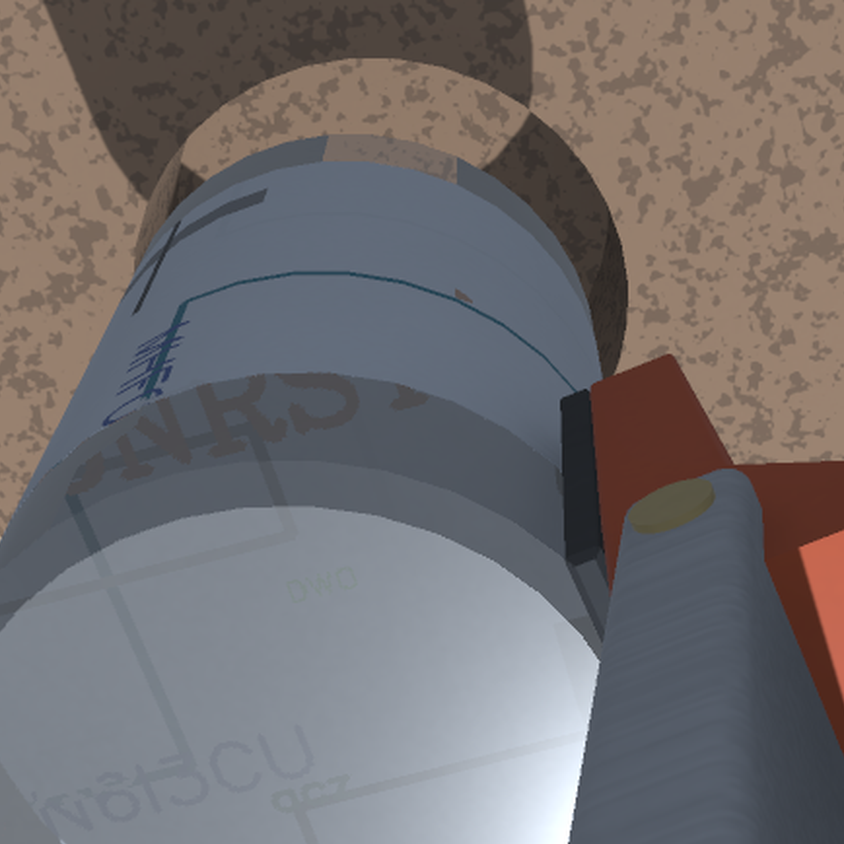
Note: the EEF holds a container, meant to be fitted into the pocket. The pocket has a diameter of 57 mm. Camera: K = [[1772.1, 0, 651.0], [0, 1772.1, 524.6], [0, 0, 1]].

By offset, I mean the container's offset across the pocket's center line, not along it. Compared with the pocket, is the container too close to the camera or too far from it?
Too close

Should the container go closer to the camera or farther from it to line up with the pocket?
Farther

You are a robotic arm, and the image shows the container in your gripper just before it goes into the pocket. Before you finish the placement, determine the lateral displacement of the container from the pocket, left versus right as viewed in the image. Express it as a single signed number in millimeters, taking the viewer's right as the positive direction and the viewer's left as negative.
-1.4 mm

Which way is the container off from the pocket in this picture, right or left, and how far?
Left, 1.4 mm
